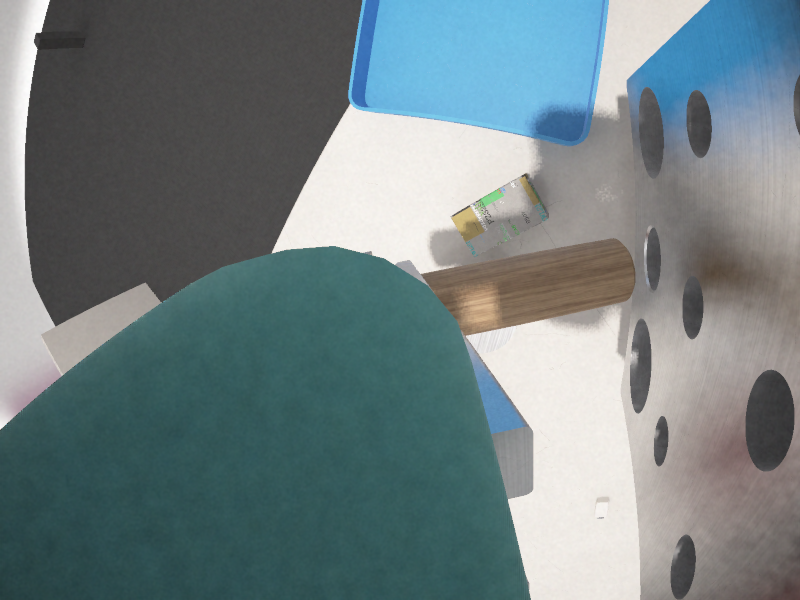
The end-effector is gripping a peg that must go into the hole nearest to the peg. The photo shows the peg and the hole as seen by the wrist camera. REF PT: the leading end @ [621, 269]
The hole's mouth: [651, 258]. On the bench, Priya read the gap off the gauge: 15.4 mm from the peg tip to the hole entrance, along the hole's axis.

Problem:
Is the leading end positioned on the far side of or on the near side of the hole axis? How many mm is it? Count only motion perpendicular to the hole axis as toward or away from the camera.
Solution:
Near side, 6.3 mm
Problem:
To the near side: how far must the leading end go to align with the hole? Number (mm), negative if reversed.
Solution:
-6.3
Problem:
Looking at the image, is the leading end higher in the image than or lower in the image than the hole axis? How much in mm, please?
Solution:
Lower, 4.5 mm
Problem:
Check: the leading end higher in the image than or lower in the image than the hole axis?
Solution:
Lower
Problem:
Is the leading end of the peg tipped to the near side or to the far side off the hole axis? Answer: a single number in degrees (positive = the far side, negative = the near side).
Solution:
18.7
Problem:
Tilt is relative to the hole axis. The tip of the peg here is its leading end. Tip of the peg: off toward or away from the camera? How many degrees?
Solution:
Away, 18.7°
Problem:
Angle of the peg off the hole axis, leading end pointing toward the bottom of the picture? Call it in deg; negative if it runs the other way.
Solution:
-9.5
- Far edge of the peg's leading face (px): [609, 270]
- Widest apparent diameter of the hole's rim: 63 px
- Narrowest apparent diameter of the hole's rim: 16 px
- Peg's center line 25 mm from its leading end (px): [568, 280]
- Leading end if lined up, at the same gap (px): [618, 258]
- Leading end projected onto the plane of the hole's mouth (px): [655, 269]
